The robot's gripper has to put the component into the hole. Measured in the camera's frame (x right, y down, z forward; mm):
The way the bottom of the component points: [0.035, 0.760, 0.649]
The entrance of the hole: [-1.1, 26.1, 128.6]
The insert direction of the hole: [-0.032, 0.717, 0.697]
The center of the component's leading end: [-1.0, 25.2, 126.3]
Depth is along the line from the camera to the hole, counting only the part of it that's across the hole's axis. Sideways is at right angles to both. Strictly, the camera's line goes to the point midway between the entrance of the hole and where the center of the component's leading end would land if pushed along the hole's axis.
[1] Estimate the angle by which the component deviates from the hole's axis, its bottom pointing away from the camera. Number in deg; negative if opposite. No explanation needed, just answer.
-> -4

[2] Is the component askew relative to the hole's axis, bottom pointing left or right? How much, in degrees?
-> 4 degrees right

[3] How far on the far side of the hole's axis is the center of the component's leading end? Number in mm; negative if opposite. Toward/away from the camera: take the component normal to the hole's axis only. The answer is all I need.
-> -1
